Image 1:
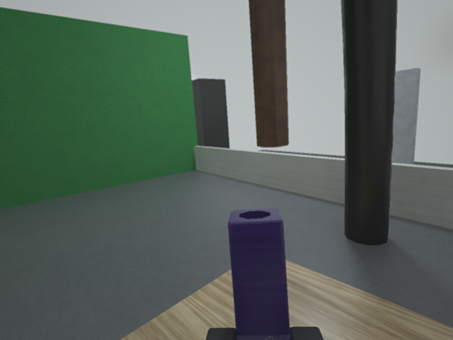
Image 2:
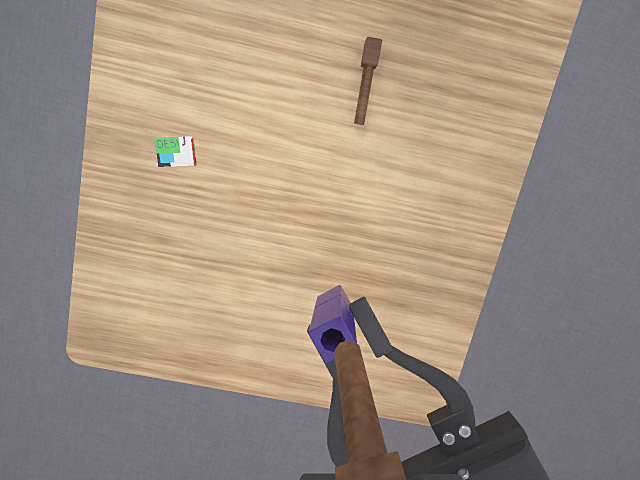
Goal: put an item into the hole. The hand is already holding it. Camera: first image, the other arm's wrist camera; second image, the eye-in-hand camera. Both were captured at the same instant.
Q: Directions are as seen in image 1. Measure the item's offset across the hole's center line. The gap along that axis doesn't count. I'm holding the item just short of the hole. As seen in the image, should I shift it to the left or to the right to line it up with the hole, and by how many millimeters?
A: To the left, 6.3 mm
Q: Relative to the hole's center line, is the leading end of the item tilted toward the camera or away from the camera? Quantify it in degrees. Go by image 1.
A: Away, 10.2°
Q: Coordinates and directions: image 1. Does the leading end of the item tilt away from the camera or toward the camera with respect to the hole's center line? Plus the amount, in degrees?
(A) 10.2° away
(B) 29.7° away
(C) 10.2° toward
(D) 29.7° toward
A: A
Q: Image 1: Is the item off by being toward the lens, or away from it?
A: Away from the lens, 0.8 mm.
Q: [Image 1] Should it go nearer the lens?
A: Yes
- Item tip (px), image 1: (272,144)
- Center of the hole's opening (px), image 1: (254,214)
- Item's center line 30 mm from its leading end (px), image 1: (267,24)
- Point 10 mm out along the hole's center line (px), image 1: (252,178)
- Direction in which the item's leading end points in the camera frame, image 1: [0.08, 0.97, 0.24]
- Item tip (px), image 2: (347,352)
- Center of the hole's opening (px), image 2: (332,340)
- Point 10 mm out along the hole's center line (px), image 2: (332,351)
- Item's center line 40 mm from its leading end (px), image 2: (368,458)
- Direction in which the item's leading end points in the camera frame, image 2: [-0.04, -0.25, 0.97]
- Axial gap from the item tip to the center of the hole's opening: 1.89 cm
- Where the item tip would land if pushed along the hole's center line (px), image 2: (346,331)
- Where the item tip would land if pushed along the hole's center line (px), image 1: (277,212)
